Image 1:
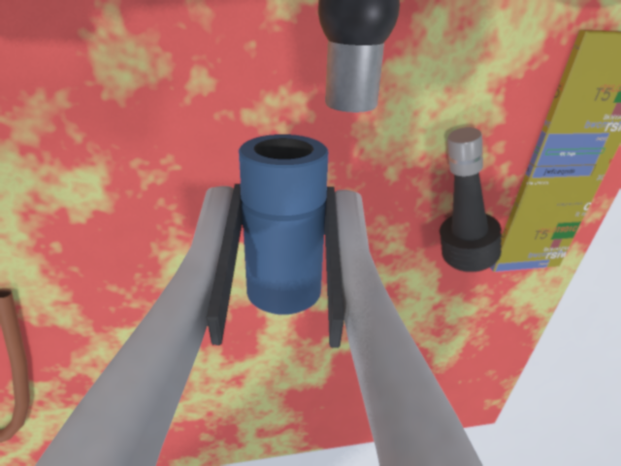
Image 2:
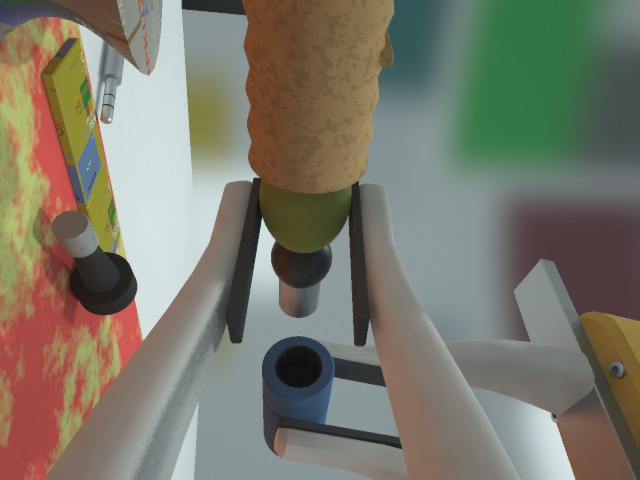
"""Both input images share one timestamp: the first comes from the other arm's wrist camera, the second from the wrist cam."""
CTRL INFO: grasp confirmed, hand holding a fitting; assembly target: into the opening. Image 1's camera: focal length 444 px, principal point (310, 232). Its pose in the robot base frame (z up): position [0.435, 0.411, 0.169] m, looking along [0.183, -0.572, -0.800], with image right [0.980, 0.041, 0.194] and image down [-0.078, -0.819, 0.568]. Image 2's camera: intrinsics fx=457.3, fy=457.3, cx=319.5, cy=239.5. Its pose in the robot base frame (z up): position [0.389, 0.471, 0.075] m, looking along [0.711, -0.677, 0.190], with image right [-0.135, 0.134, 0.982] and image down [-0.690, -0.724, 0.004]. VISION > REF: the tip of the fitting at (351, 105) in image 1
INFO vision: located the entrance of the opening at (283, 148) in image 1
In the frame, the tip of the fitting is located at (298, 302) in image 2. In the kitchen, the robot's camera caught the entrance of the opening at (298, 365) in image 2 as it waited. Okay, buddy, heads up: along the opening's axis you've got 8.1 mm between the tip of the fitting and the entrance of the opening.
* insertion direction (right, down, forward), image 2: [-0.07, 0.72, 0.69]
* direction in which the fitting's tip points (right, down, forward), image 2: [-0.07, 0.72, 0.69]

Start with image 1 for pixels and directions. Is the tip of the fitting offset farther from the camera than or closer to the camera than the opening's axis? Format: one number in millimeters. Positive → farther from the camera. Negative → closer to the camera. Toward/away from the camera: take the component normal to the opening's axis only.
+2
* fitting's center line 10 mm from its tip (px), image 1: (355, 47)
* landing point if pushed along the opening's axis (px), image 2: (297, 322)
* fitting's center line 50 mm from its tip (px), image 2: (310, 116)
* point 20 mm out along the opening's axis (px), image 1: (283, 34)
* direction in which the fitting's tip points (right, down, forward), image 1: [-0.03, 0.85, 0.52]
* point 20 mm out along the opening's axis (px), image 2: (302, 314)
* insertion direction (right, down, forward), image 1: [-0.03, 0.85, 0.52]
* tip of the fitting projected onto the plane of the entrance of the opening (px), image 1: (347, 147)

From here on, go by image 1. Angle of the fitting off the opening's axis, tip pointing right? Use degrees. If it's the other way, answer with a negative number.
0
